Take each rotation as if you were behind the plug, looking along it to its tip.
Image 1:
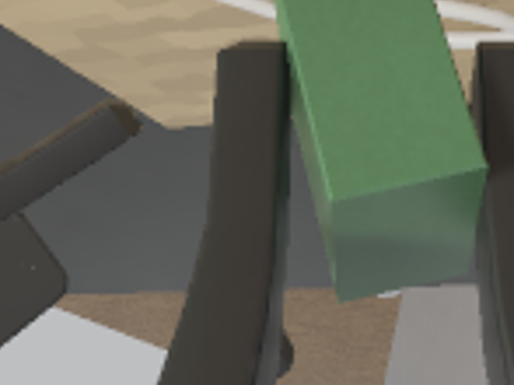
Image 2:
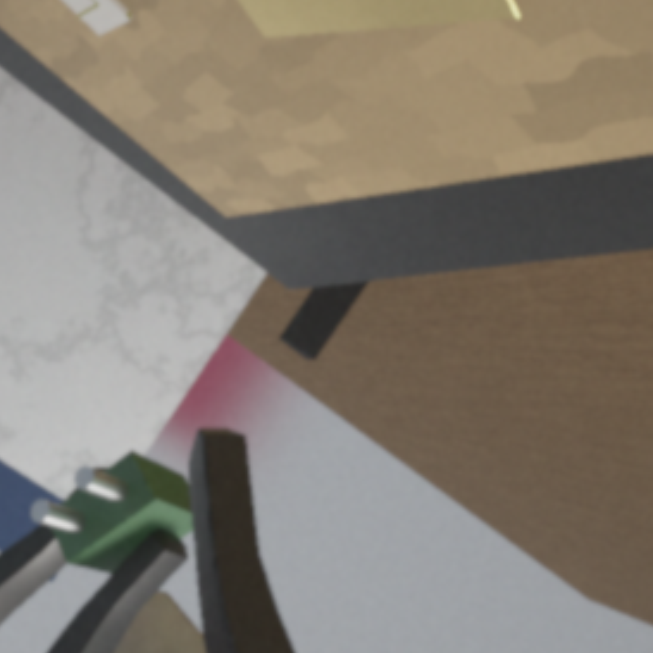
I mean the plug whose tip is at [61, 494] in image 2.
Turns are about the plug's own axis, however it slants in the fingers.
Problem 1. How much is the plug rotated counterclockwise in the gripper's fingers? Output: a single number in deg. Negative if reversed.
14
